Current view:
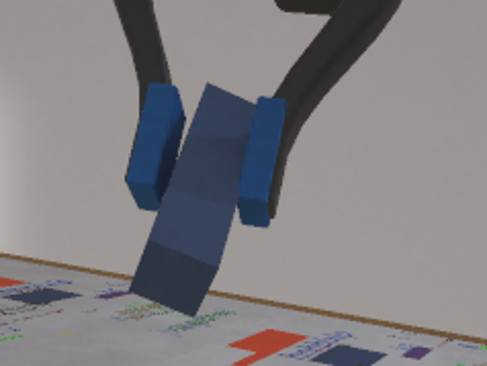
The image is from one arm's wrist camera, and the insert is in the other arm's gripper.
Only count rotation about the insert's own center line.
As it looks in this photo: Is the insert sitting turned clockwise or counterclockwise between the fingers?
Clockwise
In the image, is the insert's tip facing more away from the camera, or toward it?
Toward
